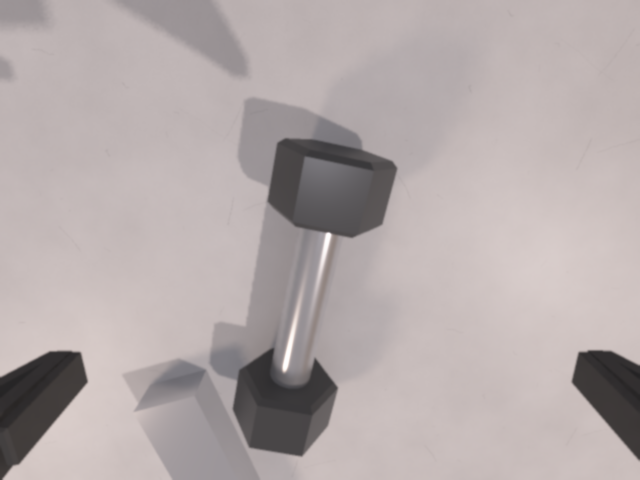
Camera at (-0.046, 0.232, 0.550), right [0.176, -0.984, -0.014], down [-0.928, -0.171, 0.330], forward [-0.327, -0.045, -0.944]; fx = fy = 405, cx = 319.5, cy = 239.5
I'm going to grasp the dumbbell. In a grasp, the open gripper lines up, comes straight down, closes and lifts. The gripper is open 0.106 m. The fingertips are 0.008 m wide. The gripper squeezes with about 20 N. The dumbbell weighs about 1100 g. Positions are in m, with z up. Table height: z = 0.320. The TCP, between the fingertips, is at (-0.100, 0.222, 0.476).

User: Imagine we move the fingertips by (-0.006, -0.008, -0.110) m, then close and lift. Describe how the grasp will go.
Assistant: It slips out as the fingers close.

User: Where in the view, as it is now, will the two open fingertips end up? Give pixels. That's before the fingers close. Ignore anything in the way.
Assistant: (231, 235) and (452, 234)

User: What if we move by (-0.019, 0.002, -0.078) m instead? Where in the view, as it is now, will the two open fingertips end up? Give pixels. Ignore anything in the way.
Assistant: (187, 287) and (443, 286)
